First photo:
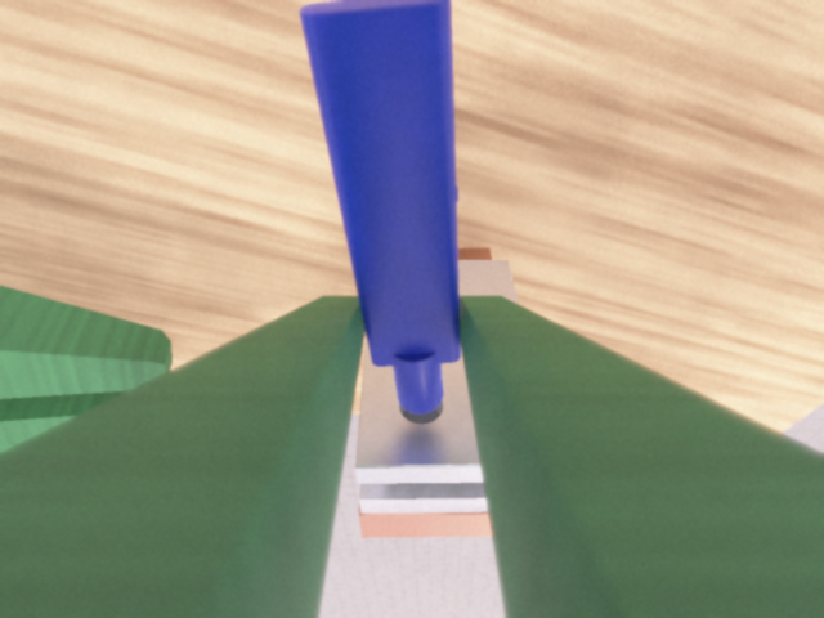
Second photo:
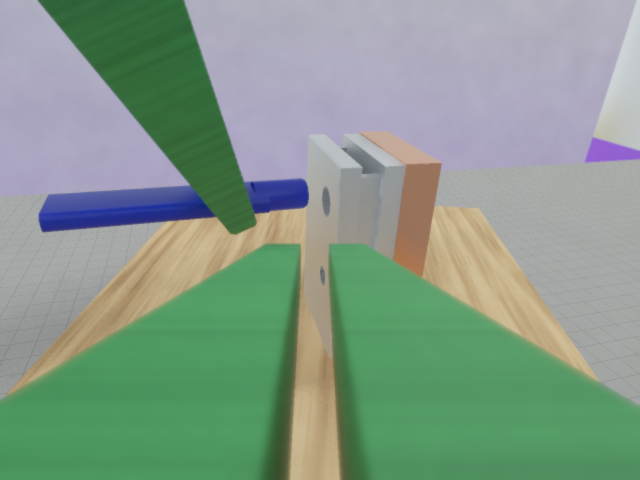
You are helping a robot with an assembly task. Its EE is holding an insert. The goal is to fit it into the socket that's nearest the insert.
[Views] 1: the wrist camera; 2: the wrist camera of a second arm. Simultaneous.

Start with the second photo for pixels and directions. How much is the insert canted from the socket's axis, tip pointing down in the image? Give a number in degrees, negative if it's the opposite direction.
-1
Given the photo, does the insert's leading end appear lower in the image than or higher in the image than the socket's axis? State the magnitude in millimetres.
2.8 mm higher
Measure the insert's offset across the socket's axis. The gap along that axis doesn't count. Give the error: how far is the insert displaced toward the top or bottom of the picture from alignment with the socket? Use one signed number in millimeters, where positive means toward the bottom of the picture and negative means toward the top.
-2.8 mm
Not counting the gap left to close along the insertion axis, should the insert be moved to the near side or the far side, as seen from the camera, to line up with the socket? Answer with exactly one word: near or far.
far
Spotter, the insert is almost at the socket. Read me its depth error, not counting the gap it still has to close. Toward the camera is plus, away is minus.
+1.3 mm
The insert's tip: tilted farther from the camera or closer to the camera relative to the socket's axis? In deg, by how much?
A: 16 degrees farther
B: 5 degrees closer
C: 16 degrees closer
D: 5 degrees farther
D
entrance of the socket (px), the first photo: [421, 405]
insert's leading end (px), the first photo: [420, 397]
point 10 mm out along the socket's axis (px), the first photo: [421, 373]
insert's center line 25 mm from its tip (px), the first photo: [409, 301]
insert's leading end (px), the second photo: [304, 193]
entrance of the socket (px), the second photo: [326, 201]
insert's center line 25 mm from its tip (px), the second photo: [218, 199]
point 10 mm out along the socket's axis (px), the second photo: [293, 203]
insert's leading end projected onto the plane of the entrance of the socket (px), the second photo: [326, 191]
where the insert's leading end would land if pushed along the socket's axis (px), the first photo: [420, 418]
